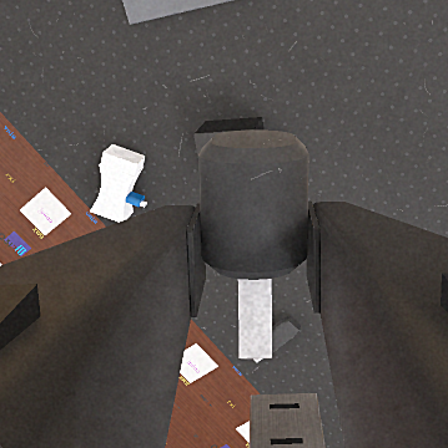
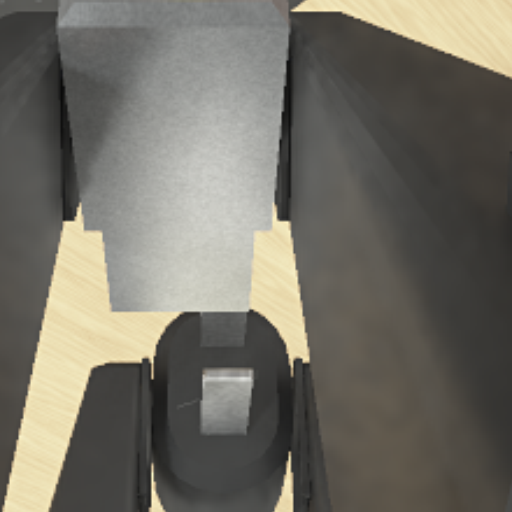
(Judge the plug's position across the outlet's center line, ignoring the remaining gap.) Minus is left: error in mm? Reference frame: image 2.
6 mm
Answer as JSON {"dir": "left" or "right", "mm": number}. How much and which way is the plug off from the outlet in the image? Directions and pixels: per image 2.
{"dir": "right", "mm": 6}
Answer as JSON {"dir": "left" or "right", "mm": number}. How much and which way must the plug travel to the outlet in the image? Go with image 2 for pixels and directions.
{"dir": "left", "mm": 6}
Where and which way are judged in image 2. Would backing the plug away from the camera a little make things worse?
No
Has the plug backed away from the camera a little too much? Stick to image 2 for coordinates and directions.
No
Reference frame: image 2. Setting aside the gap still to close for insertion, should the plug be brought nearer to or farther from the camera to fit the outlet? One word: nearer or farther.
farther
